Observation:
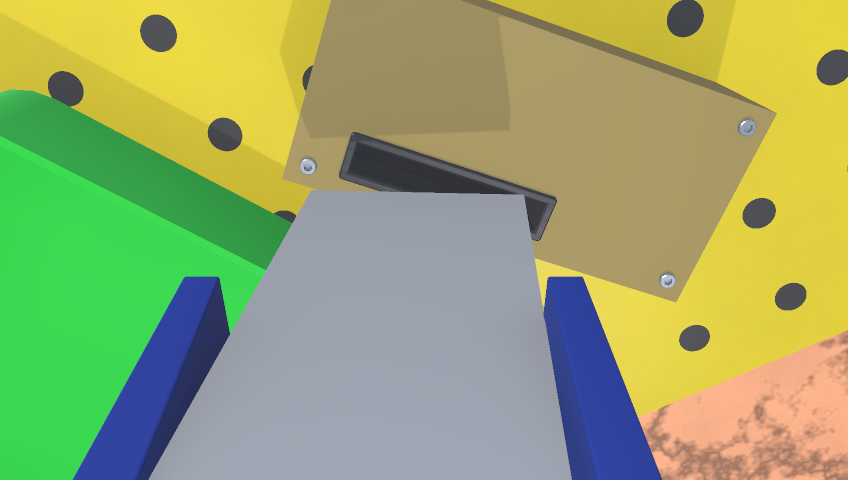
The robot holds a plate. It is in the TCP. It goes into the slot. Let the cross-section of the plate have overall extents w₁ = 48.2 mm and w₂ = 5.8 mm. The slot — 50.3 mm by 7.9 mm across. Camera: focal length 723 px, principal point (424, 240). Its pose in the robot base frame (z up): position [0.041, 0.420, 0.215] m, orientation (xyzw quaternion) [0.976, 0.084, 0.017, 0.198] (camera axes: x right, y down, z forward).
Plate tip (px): (416, 203)
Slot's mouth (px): (448, 189)
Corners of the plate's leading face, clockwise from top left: (311, 189), (523, 194), (522, 218), (313, 213)
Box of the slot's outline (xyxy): [349, 144, 546, 232]
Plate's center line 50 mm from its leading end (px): (395, 318)
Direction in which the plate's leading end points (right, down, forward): [0.06, -0.42, 0.90]
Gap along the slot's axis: 19.1 mm
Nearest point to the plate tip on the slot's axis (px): (451, 216)
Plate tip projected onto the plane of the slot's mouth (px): (417, 177)
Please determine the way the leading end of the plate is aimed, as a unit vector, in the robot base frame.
[0.06, 0.05, -1.00]
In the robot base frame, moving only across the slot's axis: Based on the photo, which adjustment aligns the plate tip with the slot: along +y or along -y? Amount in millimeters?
-y, 1.6 mm
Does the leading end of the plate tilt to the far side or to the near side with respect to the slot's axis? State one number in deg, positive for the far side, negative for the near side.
-2
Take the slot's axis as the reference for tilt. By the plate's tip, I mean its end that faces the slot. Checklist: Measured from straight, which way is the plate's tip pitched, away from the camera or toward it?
The tip is pitched 2° toward the camera.
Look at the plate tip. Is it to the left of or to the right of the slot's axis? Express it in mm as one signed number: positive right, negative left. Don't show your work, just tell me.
-7.8
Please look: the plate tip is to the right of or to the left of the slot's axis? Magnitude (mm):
Left, 7.8 mm
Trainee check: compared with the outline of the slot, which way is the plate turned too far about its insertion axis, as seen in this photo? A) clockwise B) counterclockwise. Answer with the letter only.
B
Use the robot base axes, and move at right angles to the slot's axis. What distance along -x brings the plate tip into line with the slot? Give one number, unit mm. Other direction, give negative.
-8.3
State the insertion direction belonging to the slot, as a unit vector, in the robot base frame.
[0.00, 0.00, -1.00]
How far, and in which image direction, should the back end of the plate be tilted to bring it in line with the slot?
4° to the right
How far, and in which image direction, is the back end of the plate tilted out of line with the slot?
4° to the left
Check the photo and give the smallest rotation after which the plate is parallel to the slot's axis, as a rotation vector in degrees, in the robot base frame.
[-3, 3, 0]
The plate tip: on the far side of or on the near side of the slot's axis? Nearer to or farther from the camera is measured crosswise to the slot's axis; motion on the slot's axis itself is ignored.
Near side
